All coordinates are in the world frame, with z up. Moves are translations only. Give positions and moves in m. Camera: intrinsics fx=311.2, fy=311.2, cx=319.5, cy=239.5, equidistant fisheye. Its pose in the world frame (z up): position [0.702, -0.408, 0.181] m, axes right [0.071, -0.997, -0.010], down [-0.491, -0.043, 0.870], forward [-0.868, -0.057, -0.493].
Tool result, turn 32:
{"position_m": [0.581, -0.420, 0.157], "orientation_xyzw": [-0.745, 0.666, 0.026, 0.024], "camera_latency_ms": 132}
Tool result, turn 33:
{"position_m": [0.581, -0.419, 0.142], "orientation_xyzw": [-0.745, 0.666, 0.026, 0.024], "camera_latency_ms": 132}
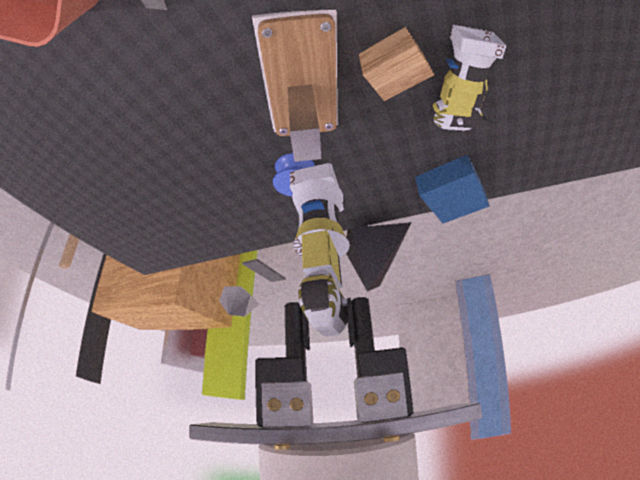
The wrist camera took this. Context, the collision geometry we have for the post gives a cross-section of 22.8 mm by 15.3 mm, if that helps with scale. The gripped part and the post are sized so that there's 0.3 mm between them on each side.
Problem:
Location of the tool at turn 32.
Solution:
[0.581, -0.420, 0.157]
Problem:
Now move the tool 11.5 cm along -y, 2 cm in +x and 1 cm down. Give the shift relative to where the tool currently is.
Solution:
[0.020, -0.115, -0.010]
